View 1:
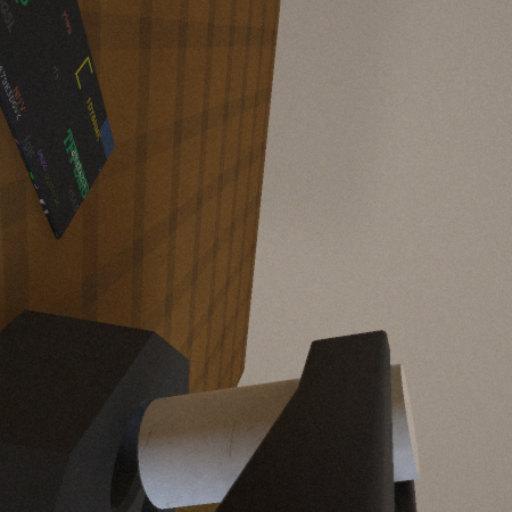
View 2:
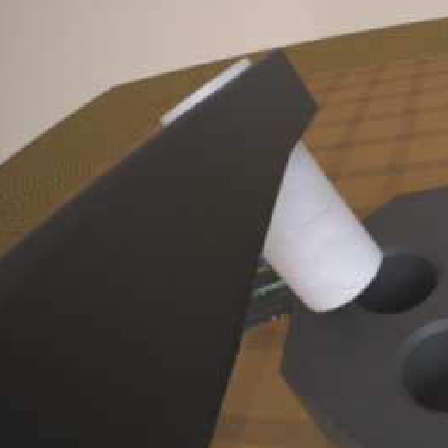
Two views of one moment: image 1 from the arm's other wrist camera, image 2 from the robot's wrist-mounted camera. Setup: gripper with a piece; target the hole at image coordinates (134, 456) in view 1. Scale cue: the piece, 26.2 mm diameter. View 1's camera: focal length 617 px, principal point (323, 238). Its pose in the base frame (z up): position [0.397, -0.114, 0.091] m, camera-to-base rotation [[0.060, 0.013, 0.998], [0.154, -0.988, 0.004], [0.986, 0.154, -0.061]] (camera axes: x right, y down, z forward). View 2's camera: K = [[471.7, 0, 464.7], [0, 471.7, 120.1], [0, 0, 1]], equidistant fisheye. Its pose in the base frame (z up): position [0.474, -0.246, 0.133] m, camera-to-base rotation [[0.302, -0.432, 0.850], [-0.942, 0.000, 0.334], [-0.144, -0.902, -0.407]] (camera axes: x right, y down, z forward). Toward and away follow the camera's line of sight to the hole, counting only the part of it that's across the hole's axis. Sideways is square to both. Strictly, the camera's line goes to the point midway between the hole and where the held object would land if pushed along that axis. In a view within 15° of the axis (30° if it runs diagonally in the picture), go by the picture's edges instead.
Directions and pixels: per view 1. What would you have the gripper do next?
Swing the piece's back end 15° toward the bottom of the picture and 12° away from the viewer, pivoting on its tip. Move the piece 2.1 mm toward the bottom of the picture and 14.2 mm away from the viewer. Then guide it straight in.
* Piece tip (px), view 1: (159, 452)
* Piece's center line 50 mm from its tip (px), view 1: (355, 426)
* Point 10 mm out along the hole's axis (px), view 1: (170, 463)
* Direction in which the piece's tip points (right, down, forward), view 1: [-0.97, 0.17, 0.14]
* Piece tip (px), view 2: (344, 278)
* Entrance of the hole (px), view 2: (393, 277)
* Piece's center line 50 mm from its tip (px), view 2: (232, 132)
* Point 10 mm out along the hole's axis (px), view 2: (385, 252)
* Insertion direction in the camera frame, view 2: [0.14, 0.90, 0.41]
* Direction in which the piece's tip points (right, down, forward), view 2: [0.46, 0.81, 0.35]
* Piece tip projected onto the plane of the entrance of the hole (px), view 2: (354, 302)
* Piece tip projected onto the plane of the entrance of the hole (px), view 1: (121, 445)
